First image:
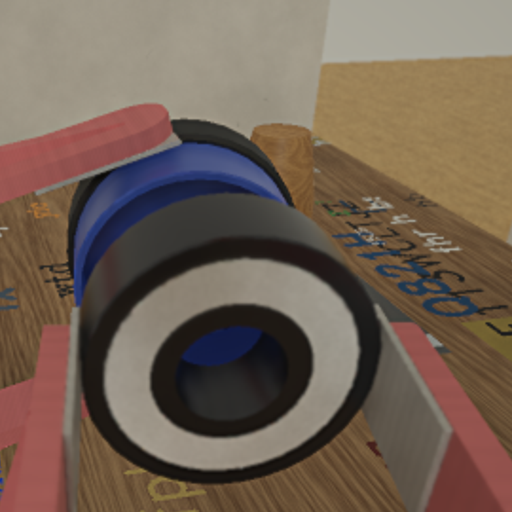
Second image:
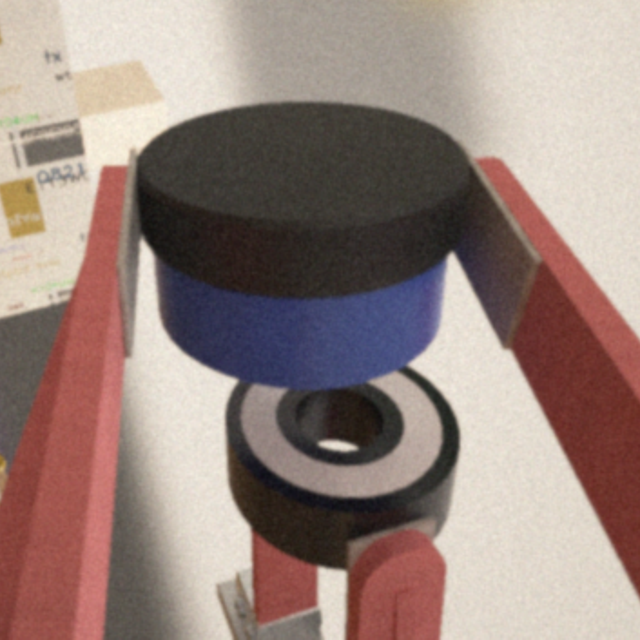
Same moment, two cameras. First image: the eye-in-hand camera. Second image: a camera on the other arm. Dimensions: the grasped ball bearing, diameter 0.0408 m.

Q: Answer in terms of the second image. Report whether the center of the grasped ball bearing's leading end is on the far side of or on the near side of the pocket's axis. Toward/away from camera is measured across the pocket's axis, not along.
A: far side
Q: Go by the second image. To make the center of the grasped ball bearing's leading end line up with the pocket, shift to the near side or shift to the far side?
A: near side
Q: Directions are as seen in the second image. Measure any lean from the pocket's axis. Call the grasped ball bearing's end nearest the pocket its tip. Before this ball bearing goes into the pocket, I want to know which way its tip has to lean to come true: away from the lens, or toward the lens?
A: Away from the lens
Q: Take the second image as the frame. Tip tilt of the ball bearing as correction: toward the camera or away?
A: As correction, the tip should be tilted 2° away from the camera.
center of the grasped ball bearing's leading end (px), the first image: (214, 323)
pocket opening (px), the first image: (191, 286)
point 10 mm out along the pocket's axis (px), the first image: (198, 314)
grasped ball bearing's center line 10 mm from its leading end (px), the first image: (226, 360)
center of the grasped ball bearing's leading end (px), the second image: (339, 417)
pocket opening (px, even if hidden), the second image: (295, 299)
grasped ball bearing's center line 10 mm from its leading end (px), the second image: (336, 457)
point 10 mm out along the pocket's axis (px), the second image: (295, 350)
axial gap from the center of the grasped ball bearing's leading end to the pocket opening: 26.6 mm
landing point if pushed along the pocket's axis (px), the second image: (343, 289)
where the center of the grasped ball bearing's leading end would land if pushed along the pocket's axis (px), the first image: (193, 246)
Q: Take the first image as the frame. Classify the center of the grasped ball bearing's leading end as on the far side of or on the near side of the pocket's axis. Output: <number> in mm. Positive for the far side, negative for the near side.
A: -7.9
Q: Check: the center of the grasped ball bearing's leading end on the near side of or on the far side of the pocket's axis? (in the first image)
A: near side
